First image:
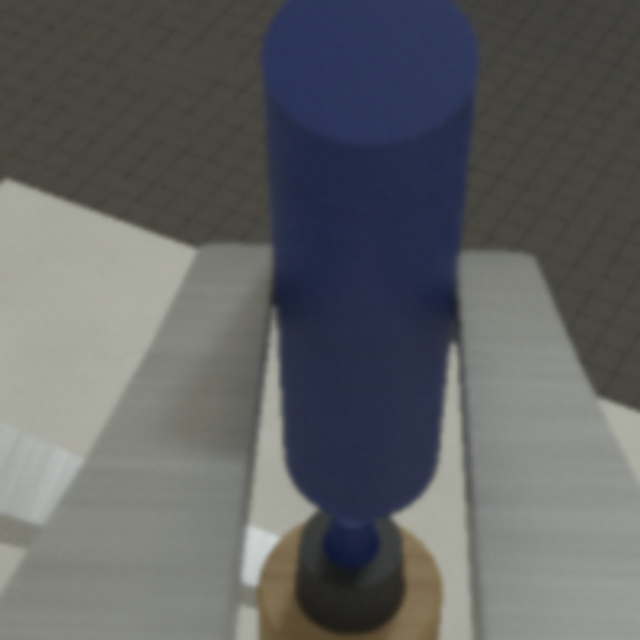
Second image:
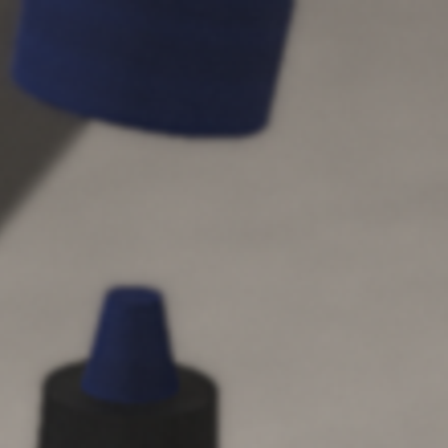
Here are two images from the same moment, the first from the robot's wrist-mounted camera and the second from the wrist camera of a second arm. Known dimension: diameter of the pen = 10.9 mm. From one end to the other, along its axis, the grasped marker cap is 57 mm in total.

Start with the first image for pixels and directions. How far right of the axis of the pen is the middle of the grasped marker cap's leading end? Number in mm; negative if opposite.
0.7
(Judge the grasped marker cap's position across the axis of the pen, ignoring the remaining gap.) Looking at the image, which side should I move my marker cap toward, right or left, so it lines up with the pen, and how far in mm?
Left, 0.7 mm
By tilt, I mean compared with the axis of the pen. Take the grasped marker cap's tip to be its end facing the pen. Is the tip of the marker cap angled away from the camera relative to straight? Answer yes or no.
yes
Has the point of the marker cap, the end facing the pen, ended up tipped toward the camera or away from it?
Away from it
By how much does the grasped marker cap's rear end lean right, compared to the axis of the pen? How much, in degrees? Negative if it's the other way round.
0
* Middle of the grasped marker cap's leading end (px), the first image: [361, 450]
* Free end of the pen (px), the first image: [351, 512]
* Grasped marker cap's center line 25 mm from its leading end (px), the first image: [364, 306]
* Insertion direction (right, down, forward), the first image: [0.00, 0.63, 0.78]
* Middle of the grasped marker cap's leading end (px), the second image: [138, 103]
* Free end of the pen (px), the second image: [134, 293]
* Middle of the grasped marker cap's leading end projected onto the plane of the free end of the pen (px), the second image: [131, 289]
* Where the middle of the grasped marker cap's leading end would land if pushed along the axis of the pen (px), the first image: [359, 513]
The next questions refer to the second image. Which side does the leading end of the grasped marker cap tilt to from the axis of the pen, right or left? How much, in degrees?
9 deg left
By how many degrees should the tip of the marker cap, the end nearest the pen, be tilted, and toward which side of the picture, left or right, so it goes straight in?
9° to the right
